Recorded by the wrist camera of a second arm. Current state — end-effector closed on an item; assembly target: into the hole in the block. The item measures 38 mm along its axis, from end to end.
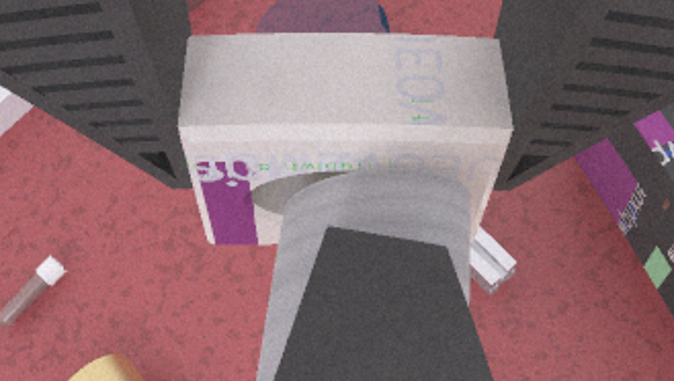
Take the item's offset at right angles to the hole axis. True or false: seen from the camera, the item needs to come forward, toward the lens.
False

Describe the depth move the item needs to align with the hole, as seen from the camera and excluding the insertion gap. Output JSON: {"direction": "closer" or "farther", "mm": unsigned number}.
{"direction": "farther", "mm": 3.2}

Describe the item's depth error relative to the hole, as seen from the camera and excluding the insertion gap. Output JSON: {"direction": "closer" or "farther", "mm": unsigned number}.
{"direction": "closer", "mm": 3.2}

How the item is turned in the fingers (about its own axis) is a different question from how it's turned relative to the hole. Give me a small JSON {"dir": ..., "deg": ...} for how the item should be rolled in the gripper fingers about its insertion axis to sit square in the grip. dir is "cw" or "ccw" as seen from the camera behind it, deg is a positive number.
{"dir": "cw", "deg": 28}

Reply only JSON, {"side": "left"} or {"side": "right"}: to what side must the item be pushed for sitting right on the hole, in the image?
{"side": "left"}

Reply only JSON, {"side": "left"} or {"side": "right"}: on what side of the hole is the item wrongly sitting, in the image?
{"side": "right"}

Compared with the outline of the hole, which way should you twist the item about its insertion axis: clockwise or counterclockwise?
Twist it clockwise.

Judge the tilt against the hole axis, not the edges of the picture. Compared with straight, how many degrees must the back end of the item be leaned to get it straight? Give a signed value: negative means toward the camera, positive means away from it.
+9°

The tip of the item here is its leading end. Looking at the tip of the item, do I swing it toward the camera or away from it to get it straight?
Toward

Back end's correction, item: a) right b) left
a

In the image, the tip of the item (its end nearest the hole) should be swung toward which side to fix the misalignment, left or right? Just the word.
left

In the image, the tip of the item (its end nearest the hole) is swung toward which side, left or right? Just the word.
right
